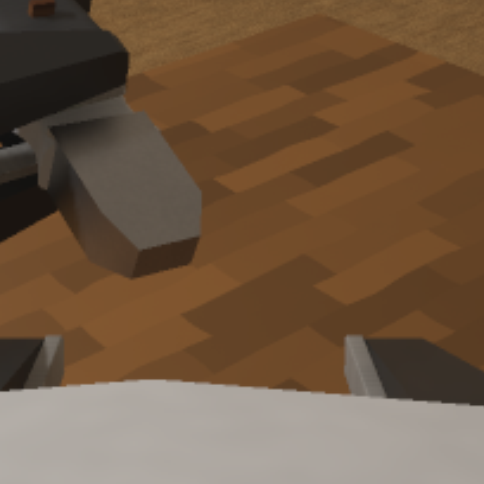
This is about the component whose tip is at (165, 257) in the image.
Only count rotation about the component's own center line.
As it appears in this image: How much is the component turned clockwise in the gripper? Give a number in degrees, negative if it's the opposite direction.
7.7
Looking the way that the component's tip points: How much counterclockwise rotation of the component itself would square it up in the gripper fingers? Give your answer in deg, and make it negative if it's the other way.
-7.7
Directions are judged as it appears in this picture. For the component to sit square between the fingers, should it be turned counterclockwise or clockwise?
Counterclockwise
